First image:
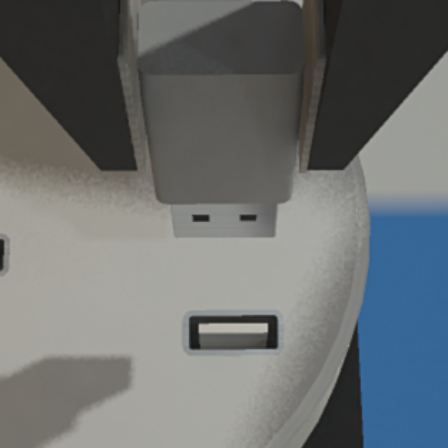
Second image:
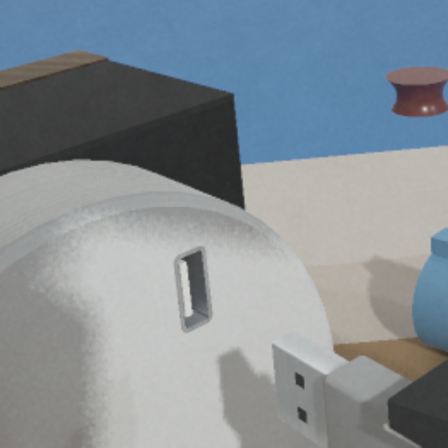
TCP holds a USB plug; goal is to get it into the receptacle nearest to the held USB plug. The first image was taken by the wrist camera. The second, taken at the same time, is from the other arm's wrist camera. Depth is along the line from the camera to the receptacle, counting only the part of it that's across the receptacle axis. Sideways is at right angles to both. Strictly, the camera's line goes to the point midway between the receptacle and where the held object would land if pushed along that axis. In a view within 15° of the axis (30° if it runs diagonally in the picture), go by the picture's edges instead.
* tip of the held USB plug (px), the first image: [224, 220]
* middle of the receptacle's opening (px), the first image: [233, 332]
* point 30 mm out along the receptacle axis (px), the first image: [235, 253]
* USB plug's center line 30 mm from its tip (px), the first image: [221, 85]
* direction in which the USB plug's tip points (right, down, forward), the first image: [0.00, 0.33, 0.94]
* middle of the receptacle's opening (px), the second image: [193, 289]
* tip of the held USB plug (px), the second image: [286, 373]
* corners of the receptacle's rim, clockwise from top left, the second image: [177, 260], [201, 249], [209, 317], [185, 329]
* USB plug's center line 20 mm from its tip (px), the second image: [391, 439]
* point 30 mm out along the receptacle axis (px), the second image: [320, 357]
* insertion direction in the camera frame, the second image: [-0.60, -0.12, 0.79]
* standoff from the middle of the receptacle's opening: 28.0 mm
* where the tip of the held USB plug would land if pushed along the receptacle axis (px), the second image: [170, 307]
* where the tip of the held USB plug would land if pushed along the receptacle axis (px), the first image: [224, 299]
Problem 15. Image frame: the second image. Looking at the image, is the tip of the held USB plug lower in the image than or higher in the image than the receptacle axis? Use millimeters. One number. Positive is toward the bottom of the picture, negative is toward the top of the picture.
4.3
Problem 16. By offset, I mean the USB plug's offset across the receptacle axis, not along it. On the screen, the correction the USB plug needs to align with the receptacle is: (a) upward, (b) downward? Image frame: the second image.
(a) upward
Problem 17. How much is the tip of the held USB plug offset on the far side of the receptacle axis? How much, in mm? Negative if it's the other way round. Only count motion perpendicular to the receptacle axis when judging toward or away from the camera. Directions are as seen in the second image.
-2.8
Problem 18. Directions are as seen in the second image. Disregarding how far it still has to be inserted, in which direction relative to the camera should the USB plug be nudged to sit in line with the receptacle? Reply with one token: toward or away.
away
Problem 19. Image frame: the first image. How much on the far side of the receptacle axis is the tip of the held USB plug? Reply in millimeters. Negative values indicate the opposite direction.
4.9
